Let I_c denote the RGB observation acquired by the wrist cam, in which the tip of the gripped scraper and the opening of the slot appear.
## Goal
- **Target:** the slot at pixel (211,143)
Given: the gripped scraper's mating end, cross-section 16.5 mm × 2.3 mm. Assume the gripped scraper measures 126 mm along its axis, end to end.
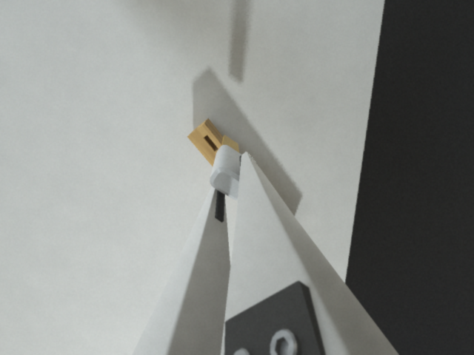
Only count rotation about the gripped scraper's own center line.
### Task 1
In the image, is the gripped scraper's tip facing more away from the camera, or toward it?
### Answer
Away
